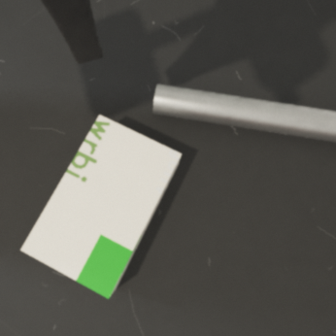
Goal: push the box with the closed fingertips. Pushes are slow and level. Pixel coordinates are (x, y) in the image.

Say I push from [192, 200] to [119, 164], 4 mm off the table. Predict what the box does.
It slides, and turns counterclockwise by about 40° (seen from above).
